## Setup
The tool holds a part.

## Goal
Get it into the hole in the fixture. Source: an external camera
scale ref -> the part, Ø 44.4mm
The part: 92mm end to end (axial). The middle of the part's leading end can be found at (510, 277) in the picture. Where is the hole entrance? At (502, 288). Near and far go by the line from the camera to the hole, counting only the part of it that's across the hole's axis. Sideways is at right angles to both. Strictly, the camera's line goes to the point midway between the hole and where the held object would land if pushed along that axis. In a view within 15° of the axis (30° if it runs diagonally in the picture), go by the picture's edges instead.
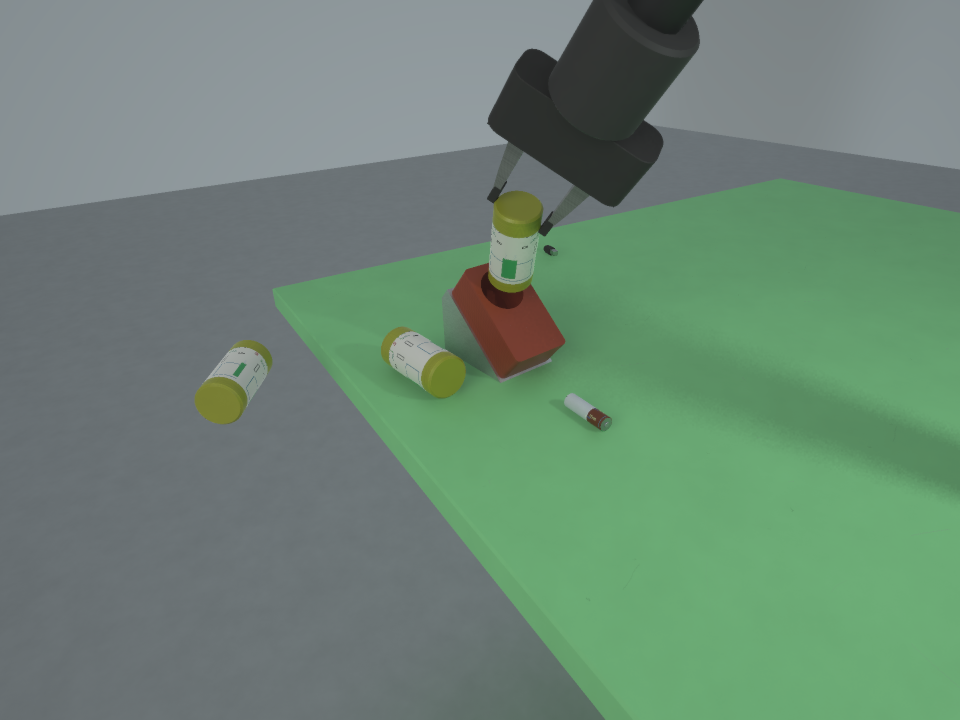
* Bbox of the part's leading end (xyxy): [490, 263, 530, 292]
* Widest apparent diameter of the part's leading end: 40 px
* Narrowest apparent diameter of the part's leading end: 29 px
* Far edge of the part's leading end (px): (519, 265)
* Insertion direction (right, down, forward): [-0.37, 0.45, 0.82]
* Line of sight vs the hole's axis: 41.0°
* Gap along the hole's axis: 13.2 mm
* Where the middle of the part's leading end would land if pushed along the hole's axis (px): (504, 284)
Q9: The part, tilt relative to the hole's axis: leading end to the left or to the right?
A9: Right
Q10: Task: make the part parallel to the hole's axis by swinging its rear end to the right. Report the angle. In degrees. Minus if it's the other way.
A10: 20.4
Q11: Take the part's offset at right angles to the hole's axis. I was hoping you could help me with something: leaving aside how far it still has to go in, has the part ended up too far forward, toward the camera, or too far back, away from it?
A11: back
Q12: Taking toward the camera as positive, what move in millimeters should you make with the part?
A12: 6.7 mm
